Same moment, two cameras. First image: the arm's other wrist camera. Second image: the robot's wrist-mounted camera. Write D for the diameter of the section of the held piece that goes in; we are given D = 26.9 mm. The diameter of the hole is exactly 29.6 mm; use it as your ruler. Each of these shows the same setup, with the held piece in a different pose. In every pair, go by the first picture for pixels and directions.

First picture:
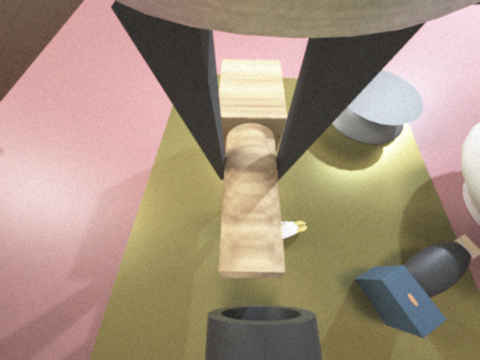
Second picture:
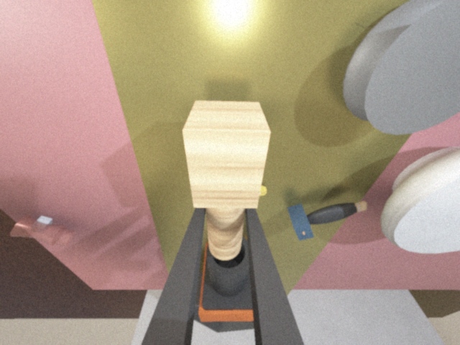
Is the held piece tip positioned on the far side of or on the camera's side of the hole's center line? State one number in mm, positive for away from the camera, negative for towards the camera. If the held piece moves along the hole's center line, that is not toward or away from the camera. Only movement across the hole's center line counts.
-1
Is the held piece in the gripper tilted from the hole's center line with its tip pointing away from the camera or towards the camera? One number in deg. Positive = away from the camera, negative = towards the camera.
-0.1
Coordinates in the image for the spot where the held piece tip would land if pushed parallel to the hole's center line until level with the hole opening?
(252, 313)
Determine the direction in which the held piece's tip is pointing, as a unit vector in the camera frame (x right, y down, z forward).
[-0.02, 0.89, -0.46]
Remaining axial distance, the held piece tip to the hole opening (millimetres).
12 mm

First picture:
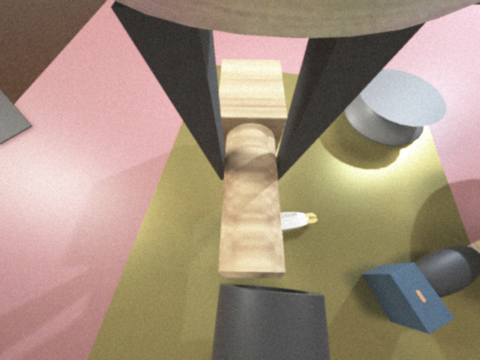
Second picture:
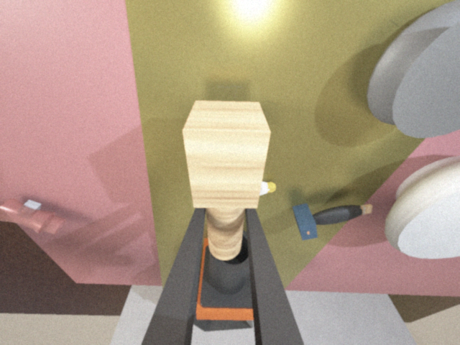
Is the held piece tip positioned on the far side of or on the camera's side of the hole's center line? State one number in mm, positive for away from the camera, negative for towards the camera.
-1
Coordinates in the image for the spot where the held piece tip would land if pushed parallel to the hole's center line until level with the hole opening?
(251, 286)
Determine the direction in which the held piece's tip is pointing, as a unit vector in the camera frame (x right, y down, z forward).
[-0.02, 0.89, -0.46]
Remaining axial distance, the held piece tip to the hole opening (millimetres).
3 mm

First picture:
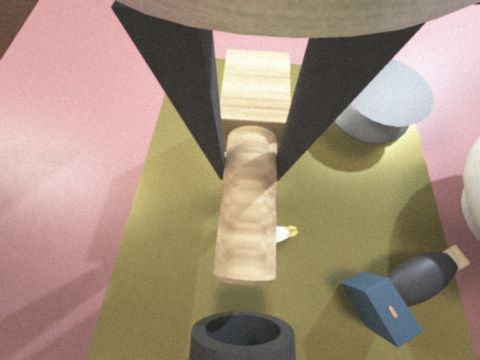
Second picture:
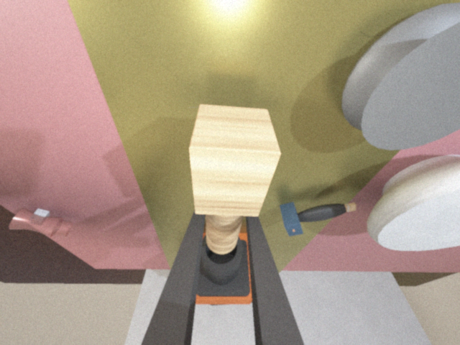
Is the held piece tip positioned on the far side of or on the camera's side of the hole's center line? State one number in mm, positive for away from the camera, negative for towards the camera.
+1
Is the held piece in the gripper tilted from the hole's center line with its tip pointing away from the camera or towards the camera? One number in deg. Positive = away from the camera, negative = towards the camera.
-0.1
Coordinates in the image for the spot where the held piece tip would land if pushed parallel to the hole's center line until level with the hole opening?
(243, 326)
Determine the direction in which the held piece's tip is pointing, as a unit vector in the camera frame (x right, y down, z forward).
[-0.07, 0.94, -0.34]
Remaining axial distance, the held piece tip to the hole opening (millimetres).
17 mm

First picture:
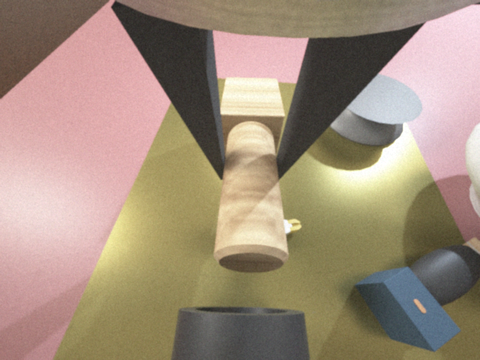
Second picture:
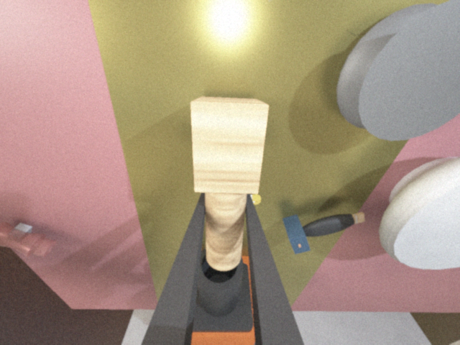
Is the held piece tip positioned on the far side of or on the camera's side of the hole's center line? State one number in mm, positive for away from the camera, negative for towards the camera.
-2
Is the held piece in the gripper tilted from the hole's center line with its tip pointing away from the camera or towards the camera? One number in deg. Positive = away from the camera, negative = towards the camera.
-8.9
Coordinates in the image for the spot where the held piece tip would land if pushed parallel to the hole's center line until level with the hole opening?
(251, 310)
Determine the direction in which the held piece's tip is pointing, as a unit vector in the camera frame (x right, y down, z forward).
[-0.03, 0.76, -0.65]
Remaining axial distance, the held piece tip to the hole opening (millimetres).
13 mm

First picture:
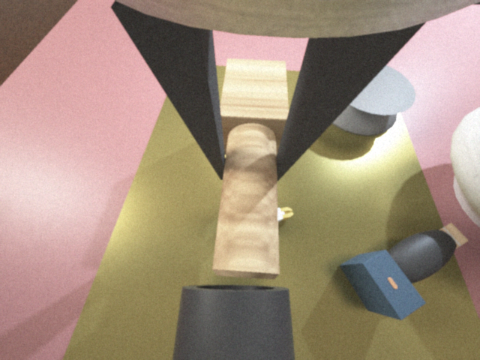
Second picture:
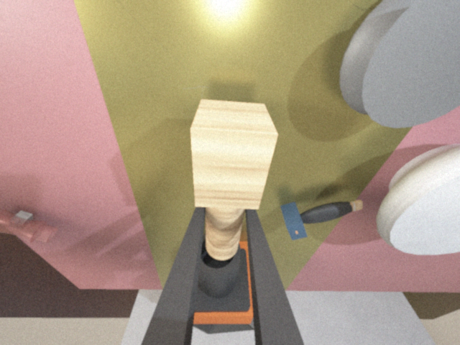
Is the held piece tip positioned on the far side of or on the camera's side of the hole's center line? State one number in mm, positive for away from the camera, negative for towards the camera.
+3
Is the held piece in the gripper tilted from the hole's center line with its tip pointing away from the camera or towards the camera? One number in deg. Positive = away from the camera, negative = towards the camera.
0.0
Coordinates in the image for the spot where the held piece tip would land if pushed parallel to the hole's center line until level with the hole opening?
(245, 286)
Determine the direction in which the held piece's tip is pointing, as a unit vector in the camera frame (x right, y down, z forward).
[-0.06, 0.89, -0.46]
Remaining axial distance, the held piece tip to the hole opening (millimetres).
3 mm

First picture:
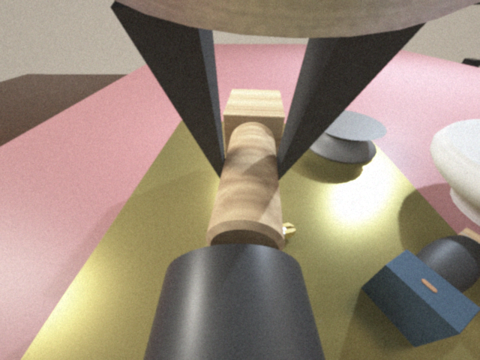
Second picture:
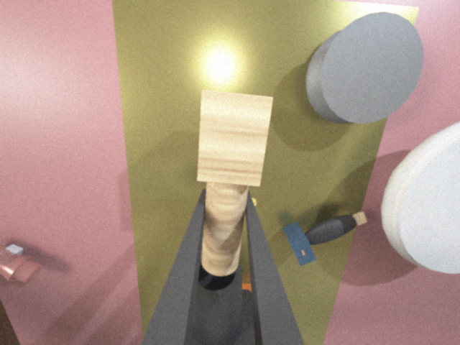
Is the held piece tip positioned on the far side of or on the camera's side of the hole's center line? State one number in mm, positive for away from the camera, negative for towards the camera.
0
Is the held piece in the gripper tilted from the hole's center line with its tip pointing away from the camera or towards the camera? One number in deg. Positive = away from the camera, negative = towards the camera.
0.0
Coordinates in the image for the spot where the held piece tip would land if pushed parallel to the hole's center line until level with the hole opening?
(245, 277)
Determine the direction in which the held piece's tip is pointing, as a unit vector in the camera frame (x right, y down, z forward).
[-0.09, 0.65, -0.76]
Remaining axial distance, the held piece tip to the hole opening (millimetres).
9 mm
